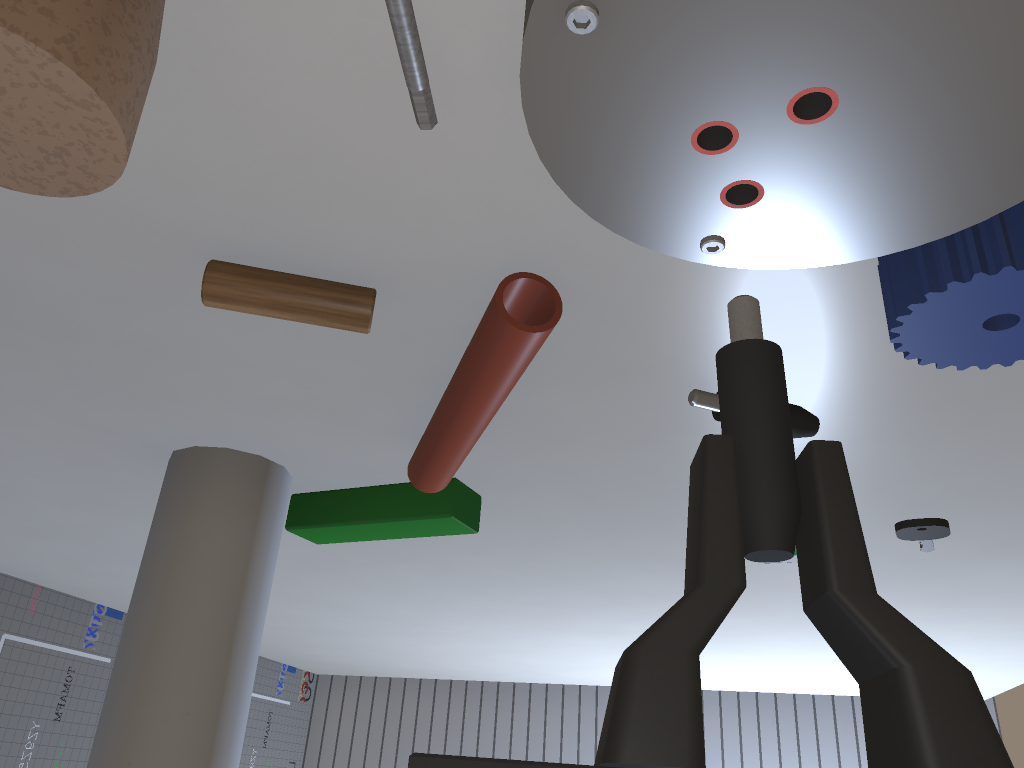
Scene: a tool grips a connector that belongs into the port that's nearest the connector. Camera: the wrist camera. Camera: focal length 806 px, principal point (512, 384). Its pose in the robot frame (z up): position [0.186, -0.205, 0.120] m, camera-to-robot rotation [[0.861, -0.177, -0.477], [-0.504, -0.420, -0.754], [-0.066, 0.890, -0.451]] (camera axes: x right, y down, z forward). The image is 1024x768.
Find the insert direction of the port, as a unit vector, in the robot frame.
[0.00, 0.00, -1.00]
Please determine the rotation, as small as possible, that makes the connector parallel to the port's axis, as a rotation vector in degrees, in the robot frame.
[-1, -1, 0]
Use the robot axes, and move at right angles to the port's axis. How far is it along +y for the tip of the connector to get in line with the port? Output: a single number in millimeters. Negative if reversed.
-3.3
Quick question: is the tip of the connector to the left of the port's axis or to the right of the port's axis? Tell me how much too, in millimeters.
left, 1.3 mm
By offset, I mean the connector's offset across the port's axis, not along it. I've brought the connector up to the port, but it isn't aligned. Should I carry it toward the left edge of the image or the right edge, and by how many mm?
The right edge, 1.3 mm
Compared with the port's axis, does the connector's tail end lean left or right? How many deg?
right, 1.3 deg
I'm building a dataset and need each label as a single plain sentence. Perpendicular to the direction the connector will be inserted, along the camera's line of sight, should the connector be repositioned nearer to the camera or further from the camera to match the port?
It should be repositioned further from the camera.
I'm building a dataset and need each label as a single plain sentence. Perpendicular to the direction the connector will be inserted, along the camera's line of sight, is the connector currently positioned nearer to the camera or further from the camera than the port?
It is positioned nearer to the camera.
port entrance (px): (741, 194)
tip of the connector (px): (742, 300)
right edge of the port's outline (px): (758, 192)
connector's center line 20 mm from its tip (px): (753, 402)
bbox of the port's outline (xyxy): [725, 183, 758, 204]
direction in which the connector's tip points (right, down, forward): [0.04, -0.89, 0.45]
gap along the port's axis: 26.4 mm
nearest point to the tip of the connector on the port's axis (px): (751, 309)
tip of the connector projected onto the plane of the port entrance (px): (734, 184)
